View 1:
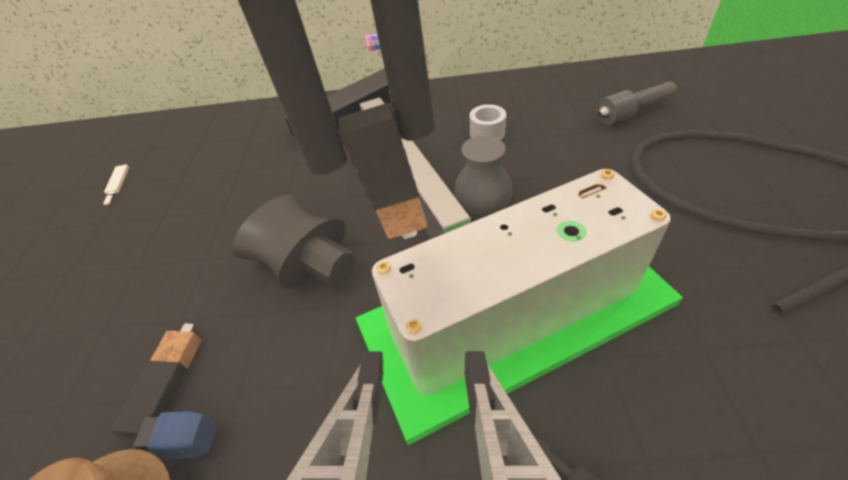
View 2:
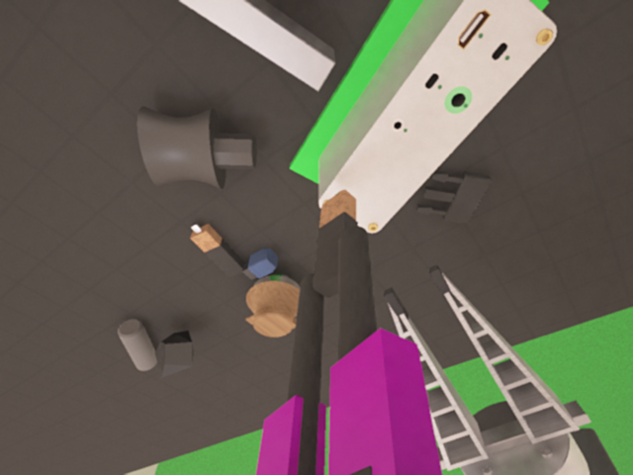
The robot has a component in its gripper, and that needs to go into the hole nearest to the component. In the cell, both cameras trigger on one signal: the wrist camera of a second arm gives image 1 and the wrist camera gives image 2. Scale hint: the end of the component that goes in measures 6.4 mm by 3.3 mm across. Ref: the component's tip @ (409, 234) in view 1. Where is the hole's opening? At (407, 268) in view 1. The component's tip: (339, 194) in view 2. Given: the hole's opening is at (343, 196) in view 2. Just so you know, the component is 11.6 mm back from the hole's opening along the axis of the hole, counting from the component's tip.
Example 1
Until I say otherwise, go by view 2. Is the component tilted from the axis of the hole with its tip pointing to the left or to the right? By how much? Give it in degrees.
right, 4.7°
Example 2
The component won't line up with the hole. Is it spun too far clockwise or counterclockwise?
It's spun 13.7° too far clockwise.
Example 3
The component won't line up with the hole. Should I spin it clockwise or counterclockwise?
Spin it 13.7° counterclockwise.
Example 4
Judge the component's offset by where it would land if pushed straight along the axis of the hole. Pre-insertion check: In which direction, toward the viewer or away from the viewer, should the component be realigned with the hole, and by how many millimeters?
Away from the viewer, 8.9 mm
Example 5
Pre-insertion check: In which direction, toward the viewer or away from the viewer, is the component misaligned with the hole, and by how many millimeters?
Toward the viewer, 8.9 mm
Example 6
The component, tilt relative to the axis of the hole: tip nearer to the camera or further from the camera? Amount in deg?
nearer, 5.8°
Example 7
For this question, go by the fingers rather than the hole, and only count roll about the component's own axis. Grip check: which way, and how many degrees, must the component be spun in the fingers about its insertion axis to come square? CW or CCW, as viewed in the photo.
CCW 13.7°
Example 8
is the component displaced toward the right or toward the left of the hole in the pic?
toward the left
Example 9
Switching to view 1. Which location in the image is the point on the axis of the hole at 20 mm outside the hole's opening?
(400, 237)
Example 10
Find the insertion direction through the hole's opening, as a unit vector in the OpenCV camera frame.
[0.10, 0.66, 0.74]
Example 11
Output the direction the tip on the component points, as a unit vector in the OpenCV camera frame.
[0.21, 0.61, 0.76]
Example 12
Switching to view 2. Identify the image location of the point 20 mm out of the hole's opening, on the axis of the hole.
(345, 217)
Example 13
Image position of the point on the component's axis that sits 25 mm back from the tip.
(337, 227)
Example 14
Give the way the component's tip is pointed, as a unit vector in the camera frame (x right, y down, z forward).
[0.08, -0.72, 0.69]
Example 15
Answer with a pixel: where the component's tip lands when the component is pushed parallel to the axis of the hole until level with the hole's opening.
(338, 182)
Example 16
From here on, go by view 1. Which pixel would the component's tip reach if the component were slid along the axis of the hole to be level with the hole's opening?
(412, 252)
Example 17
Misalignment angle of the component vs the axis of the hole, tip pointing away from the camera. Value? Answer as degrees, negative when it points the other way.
1.8
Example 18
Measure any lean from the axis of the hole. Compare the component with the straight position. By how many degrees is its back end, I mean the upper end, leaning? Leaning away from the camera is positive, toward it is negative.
-1.8°
